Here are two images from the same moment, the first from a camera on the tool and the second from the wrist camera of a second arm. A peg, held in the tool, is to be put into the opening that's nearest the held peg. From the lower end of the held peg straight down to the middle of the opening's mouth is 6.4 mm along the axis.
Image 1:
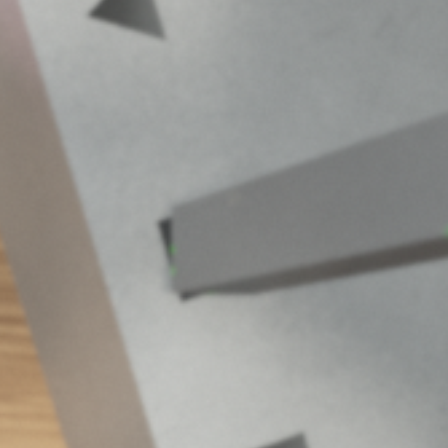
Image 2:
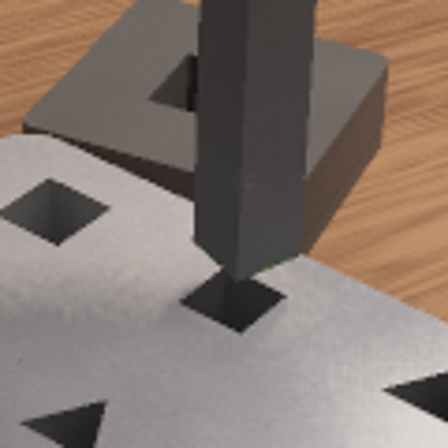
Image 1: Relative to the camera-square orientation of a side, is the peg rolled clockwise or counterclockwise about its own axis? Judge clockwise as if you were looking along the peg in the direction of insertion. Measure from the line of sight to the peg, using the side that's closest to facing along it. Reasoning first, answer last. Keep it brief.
Across its leading end, its midline runs from (211, 208) to (211, 294)
Square to the camera, that would run from (200, 209) to (221, 293)
So it's rolled about 15° clockwise
=> Clockwise

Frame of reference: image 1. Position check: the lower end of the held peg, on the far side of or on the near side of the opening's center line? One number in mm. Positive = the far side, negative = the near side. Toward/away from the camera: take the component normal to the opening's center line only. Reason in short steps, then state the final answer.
Image 1: leading end at (211, 251), opening at (205, 250)
Image 2: leading end at (246, 249), opening at (233, 299)
Let g be the gap along the axis, d the offset away from image 1's camera, and s the offset downward in image 1
s ≈ 0.3 mm
In image 1 it looks 0.6 mm out along the axis: 0.46 g + 0.89 d = 0.6
In image 2 it looks 6.5 mm out along the axis: 0.78 g - 0.49 d + 0.39 s = 6.5
Solving: g = 6.5 mm, d = -2.7 mm
=> -2.7

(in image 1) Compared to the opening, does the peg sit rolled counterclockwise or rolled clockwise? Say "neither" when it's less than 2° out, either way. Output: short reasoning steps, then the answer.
Across its leading end, its midline runs from (211, 208) to (211, 294)
Matched to the opening, that would run from (198, 210) to (223, 292)
So it's rolled about 18° clockwise
=> Clockwise
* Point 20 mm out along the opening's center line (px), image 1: (291, 227)
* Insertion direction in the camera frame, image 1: [-0.27, 0.01, 0.96]
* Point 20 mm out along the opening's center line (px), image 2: (238, 173)
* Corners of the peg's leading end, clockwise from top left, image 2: (193, 242), (255, 218), (299, 256), (236, 281)
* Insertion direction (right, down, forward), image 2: [-0.11, 0.79, 0.60]
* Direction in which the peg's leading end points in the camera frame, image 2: [-0.11, 0.79, 0.60]
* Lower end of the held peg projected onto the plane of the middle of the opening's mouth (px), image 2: (244, 288)
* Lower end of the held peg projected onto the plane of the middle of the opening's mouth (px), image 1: (186, 258)

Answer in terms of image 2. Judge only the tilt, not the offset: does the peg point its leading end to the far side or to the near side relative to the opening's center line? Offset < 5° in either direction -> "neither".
neither

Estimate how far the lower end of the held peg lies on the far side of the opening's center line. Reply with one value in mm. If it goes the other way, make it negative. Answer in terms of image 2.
2.3

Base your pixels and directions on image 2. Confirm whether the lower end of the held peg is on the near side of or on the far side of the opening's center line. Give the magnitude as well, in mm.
2.3 mm to the far side
